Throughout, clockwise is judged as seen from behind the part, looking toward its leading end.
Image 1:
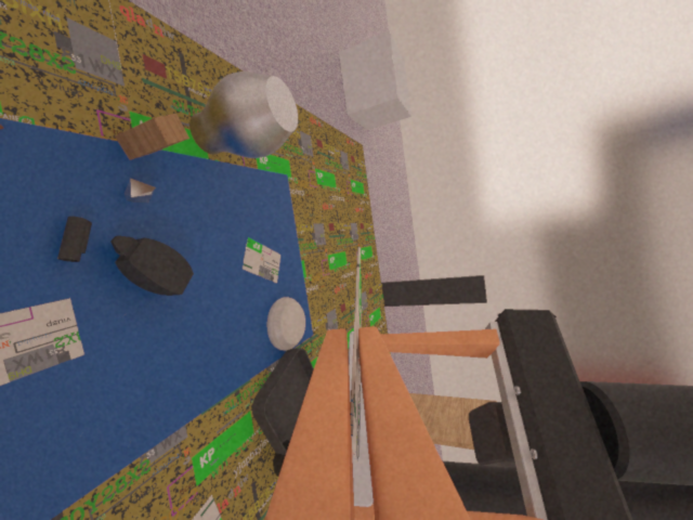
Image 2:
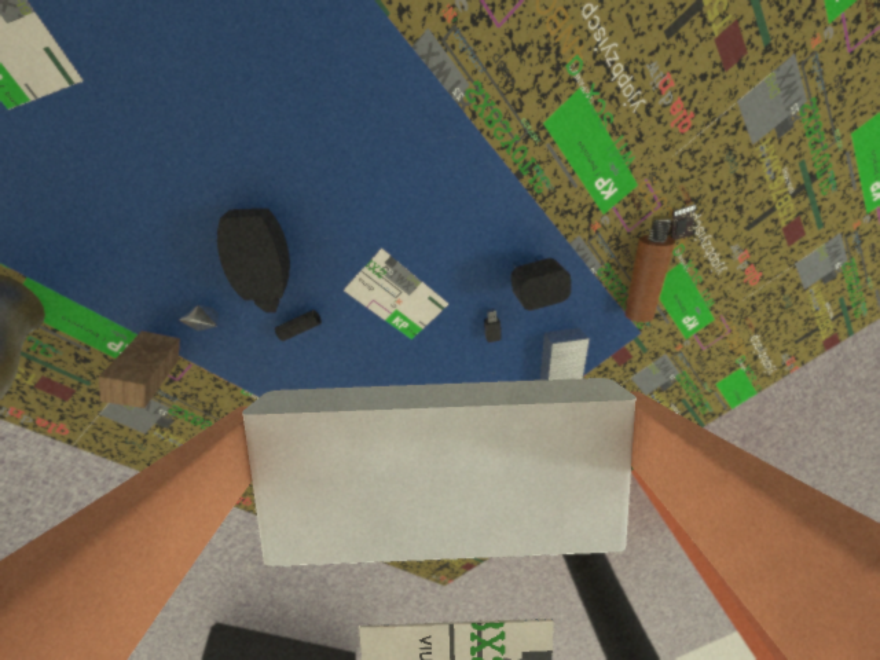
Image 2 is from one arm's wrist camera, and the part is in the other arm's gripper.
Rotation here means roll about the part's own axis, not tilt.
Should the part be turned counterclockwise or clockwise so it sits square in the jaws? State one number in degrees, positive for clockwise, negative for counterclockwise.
-6

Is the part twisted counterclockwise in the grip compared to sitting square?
no

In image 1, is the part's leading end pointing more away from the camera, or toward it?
away
